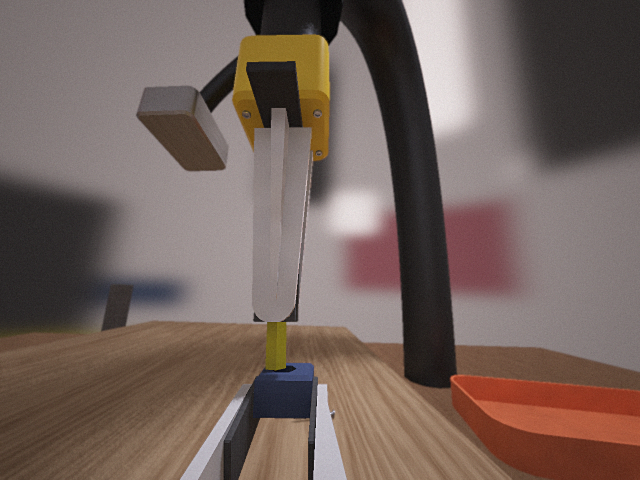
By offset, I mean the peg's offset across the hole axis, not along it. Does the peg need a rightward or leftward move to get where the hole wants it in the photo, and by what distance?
Rightward, 3.8 mm
